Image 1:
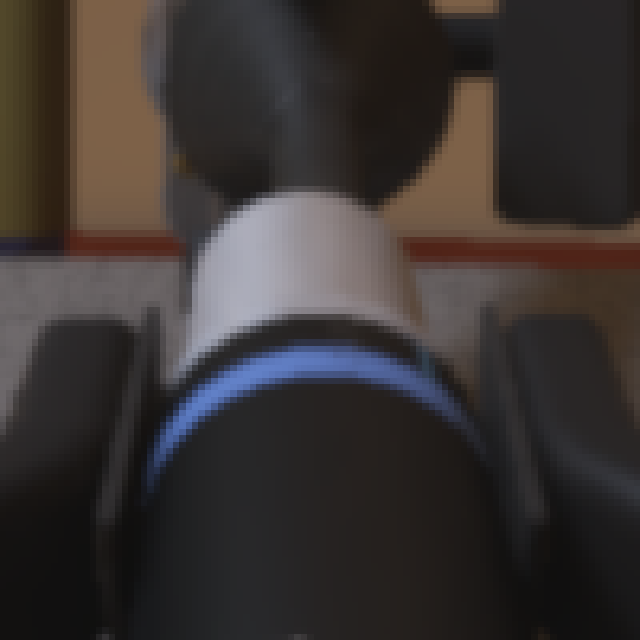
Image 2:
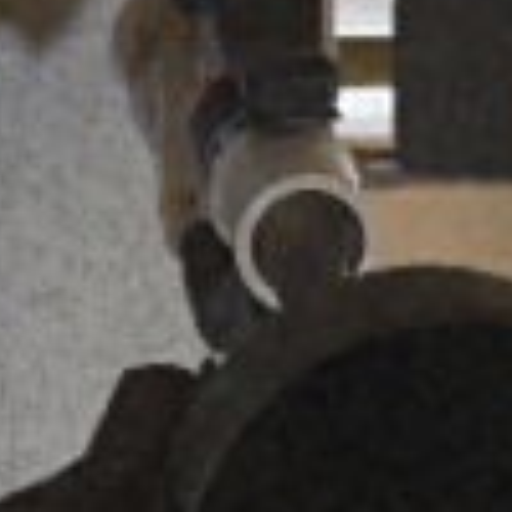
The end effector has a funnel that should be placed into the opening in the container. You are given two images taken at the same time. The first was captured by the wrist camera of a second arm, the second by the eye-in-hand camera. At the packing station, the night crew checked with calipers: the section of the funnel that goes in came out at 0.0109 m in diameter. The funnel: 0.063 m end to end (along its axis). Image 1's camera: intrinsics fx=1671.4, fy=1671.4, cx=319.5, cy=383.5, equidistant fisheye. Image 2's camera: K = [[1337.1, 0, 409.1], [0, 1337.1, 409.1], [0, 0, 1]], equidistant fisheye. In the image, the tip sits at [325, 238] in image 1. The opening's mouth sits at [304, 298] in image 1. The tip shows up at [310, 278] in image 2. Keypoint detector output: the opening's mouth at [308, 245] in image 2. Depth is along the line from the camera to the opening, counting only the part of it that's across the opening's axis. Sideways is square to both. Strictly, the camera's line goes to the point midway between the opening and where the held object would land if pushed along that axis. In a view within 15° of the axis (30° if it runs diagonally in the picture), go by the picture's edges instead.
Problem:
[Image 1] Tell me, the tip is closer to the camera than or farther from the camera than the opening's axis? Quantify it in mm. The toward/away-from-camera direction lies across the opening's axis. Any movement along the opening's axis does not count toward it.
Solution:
2.8 mm farther
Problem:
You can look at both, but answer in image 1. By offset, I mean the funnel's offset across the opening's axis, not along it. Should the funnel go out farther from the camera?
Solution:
No
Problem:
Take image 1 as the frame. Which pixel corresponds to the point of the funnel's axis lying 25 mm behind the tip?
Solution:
[317, 156]
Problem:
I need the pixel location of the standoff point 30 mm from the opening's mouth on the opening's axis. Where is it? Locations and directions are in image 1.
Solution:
[296, 183]
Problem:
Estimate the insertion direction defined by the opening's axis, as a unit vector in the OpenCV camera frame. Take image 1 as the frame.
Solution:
[0.04, 0.43, -0.90]
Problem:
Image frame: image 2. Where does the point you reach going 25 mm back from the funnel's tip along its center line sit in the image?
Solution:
[348, 359]
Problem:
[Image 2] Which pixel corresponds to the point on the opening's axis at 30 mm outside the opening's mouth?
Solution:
[345, 325]
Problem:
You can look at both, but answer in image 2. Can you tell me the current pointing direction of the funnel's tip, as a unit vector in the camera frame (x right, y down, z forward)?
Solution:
[-0.21, -0.40, 0.89]
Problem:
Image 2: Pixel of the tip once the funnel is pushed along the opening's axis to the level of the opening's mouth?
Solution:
[287, 227]
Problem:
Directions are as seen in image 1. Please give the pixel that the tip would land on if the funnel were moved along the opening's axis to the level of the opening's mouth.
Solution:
[335, 326]
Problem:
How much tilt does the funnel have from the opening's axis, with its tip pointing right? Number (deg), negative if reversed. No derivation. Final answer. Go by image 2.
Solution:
0
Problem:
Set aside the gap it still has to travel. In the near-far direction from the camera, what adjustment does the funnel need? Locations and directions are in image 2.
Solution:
Move it farther from the camera.
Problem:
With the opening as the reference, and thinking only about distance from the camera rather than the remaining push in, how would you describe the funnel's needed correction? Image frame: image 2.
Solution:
Further from the camera
